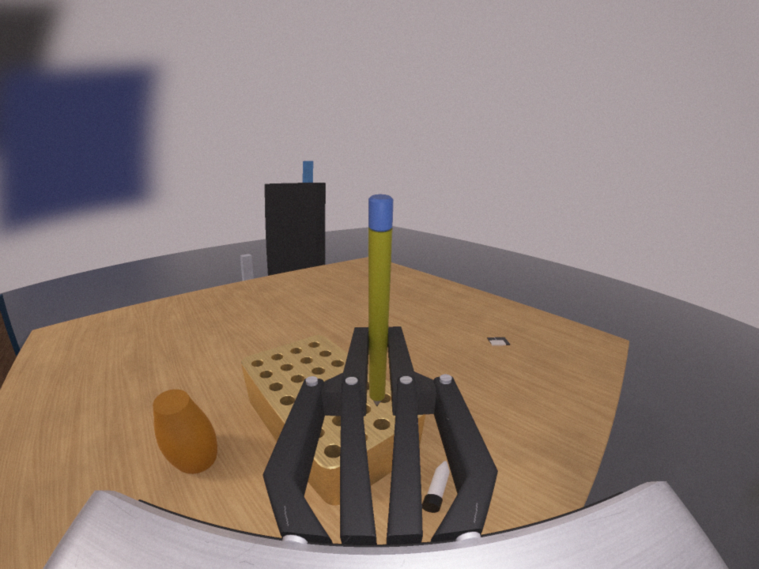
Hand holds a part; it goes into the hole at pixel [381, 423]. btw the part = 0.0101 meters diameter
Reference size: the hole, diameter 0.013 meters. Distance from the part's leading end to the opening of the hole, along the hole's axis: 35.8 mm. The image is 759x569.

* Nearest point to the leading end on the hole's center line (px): [384, 388]
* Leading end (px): [376, 405]

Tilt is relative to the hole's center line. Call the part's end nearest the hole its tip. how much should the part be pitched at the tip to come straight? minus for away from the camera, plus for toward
+13°

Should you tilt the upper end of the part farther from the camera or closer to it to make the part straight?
farther
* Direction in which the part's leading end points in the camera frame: [-0.02, 0.85, 0.53]
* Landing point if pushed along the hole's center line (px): [375, 441]

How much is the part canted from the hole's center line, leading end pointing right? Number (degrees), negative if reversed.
+1

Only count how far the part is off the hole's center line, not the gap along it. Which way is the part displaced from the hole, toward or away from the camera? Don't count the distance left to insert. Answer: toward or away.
toward

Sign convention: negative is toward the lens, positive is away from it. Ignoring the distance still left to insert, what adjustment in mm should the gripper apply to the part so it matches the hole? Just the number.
19.0
